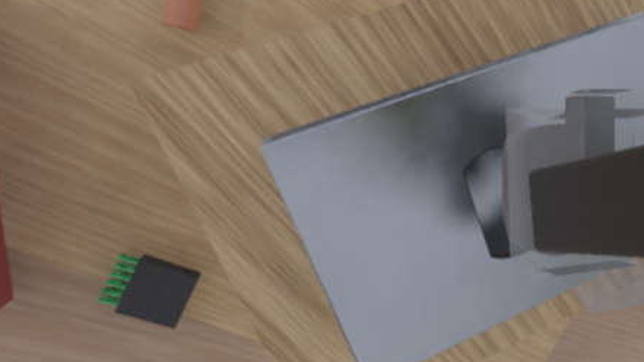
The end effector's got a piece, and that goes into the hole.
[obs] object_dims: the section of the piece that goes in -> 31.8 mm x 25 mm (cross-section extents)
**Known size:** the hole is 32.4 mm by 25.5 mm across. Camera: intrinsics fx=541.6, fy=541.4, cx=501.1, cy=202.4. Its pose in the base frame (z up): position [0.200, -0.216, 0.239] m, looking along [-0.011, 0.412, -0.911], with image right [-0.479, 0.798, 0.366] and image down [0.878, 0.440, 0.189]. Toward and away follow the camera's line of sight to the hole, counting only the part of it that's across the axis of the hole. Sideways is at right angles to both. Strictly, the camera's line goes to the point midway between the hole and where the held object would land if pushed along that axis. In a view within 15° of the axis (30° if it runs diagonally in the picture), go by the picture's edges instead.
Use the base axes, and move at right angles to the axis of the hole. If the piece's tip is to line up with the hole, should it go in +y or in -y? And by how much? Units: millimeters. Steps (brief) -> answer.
Move down in the image ≈ 6.0 mm, along [1.00, 0.08, 0.00]
Move away from the camera ≈ 0.6 mm, along [-0.08, 1.00, 0.00]
y: 6.0 × 0.08 + 0.6 × 1.0 = 1.1 mm
So: +y, 1.1 mm
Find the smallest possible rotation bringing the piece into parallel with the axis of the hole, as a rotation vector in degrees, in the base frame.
[-3, 6, 0]
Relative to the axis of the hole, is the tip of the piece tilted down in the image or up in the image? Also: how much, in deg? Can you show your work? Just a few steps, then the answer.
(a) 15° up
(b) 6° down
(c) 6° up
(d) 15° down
Tip at [520, 185]
10 mm back along its center line: [535, 187]
If it were straight, that would be at [535, 191]
The difference has a component of 3.9 px up in the image
At about 3.8 px/mm, that's 3.9 / 3.8 = 1.0 mm
Its tail end leans asin(1.0 / 10) = 6° that way, so its tip points down in the image
So: b
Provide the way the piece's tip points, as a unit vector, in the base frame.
[0.10, 0.05, -0.99]
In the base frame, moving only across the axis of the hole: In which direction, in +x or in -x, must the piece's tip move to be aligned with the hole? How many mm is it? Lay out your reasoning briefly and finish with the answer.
Move down in the image ≈ 6.0 mm, along [1.00, 0.08, 0.00]
Move away from the camera ≈ 0.6 mm, along [-0.08, 1.00, 0.00]
x: 6.0 × 1.0 + 0.6 × -0.08 = 6.0 mm
So: +x, 6.0 mm
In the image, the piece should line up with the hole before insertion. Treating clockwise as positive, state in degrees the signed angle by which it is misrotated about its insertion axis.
+19°
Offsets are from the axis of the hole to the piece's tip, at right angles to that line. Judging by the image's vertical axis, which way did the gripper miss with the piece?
Up
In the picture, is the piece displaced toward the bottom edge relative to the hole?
No
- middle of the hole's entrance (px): [507, 203]
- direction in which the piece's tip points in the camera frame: [-0.37, -0.08, 0.92]
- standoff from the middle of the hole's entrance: 4.4 mm
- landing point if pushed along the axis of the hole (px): [514, 183]
